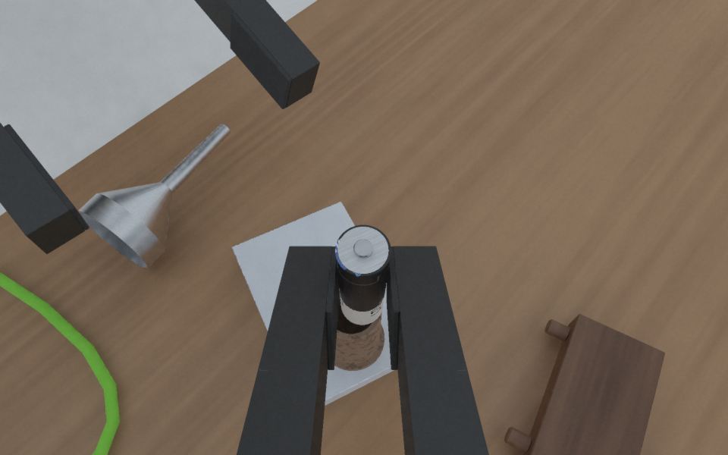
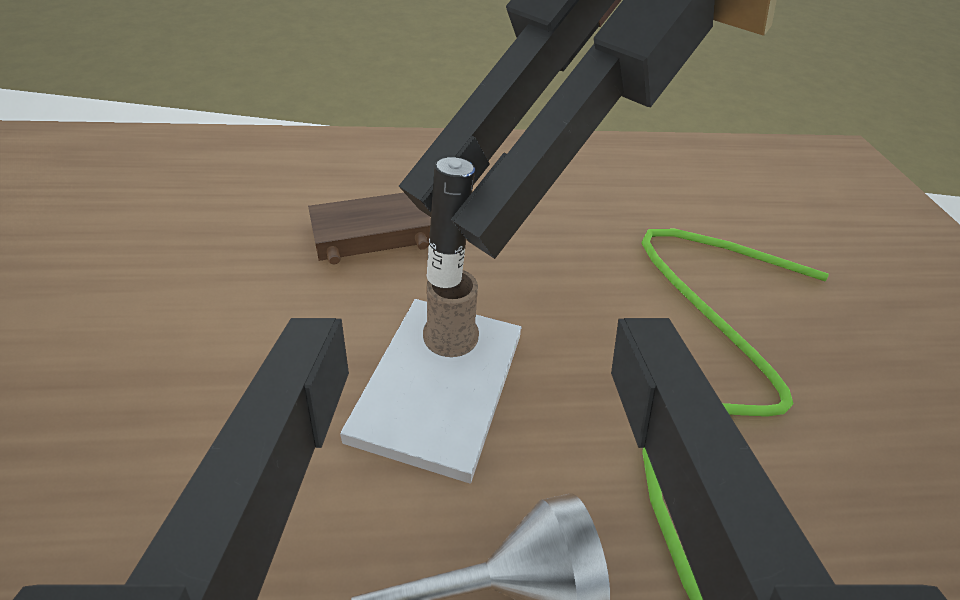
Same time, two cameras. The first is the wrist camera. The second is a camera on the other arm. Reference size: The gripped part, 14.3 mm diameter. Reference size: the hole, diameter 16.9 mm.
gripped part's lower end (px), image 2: (444, 277)
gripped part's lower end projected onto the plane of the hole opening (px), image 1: (362, 306)

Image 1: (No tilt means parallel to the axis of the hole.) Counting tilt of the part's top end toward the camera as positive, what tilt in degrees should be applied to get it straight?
-6°

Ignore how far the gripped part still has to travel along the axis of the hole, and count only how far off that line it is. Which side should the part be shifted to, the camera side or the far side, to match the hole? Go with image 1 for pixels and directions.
The camera side, 1.1 mm.
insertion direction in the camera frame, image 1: [0.00, 0.50, 0.87]
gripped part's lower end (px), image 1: (362, 304)
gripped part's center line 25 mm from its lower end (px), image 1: (362, 281)
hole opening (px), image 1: (351, 310)
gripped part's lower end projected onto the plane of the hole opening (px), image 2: (444, 281)
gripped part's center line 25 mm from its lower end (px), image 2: (449, 226)
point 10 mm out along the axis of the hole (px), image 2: (452, 266)
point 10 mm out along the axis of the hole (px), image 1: (350, 299)
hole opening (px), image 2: (452, 284)

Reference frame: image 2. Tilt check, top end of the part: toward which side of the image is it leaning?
Right
